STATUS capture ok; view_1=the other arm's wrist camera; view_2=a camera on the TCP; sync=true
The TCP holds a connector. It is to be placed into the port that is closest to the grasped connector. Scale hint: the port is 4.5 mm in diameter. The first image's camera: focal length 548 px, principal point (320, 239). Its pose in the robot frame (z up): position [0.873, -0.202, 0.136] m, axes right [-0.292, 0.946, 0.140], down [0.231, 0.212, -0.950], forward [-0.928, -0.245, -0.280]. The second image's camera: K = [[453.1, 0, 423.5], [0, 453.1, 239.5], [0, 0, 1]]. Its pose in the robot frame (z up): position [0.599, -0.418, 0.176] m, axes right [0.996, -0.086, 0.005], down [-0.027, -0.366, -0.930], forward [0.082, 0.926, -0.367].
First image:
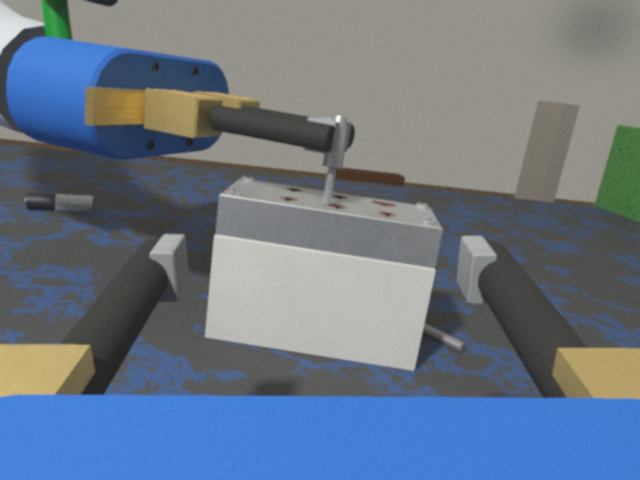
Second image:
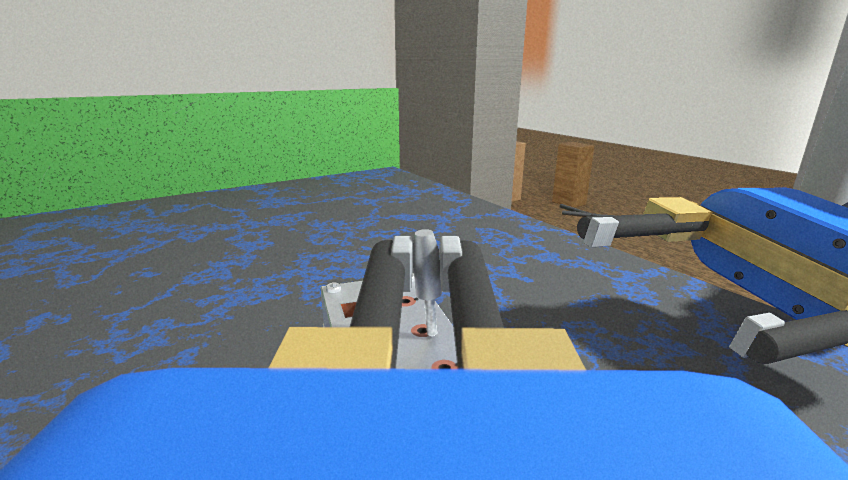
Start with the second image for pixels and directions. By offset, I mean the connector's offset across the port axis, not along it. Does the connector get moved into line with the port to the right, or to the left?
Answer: left
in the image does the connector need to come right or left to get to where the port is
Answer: left
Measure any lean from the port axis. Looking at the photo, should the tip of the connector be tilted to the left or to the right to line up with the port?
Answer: To the left.
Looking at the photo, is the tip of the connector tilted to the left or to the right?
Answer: To the right.
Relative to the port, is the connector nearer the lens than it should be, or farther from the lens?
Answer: Nearer
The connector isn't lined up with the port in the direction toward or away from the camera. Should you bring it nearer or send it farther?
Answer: Farther
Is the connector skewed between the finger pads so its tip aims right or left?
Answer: right
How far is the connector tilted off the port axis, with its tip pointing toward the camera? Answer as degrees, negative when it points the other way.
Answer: -1
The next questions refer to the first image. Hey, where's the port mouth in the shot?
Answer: (337, 206)
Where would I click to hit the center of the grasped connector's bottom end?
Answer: (326, 202)
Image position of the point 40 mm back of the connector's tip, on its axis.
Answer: (339, 121)
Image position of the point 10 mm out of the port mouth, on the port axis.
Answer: (340, 186)
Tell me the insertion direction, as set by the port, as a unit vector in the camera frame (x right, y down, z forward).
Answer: [-0.14, 0.95, 0.28]
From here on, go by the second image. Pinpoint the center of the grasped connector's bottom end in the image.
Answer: (432, 334)
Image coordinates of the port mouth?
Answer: (422, 330)
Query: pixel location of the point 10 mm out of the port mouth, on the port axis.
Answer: (422, 308)
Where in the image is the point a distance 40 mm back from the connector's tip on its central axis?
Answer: (424, 238)
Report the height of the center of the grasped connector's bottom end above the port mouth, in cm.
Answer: 0.13 cm
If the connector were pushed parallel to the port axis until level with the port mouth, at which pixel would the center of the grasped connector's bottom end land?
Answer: (432, 337)
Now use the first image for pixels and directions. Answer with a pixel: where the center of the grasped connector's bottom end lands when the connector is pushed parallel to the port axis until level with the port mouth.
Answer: (326, 205)
